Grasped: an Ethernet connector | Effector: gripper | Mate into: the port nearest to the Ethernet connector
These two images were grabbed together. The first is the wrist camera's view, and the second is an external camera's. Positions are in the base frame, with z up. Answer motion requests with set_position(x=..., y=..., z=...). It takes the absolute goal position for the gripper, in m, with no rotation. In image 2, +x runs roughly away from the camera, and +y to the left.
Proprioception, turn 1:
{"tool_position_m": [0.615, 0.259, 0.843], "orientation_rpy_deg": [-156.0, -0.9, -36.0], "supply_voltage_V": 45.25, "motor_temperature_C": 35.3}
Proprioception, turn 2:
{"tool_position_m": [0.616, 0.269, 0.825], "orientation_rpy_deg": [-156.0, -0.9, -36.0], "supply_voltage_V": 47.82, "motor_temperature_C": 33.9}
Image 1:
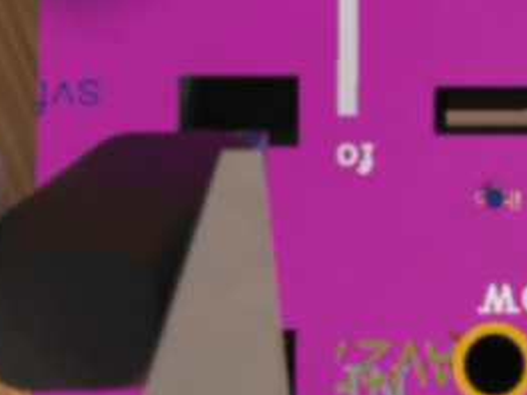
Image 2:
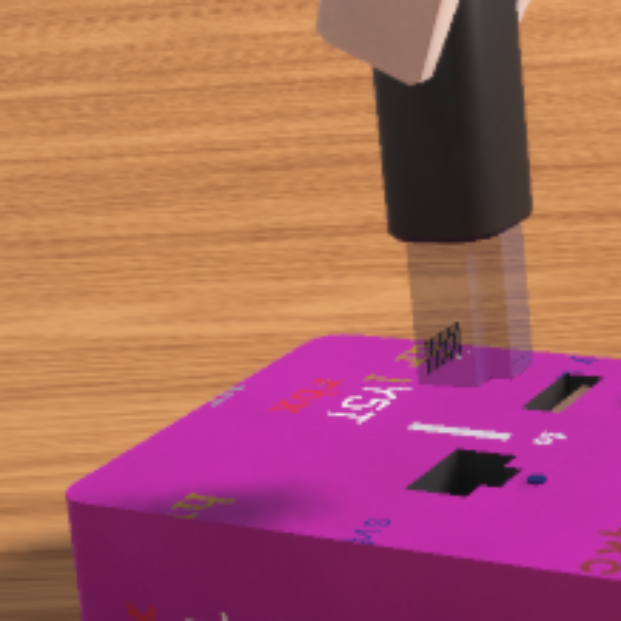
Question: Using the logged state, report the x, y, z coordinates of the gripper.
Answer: [0.616, 0.269, 0.825]
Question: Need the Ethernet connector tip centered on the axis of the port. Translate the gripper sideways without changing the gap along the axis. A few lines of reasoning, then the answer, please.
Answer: Now at [0.616, 0.269, 0.825]
Move by [0.002, 0.002, 0.000]
x: 0.616 + 0.002 = 0.618
y: 0.269 + 0.002 = 0.271
z: 0.825 + 0.000 = 0.825
=> set_position(x=0.618, y=0.271, z=0.825)
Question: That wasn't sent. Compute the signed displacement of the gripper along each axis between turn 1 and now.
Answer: [0.001, 0.010, -0.018]
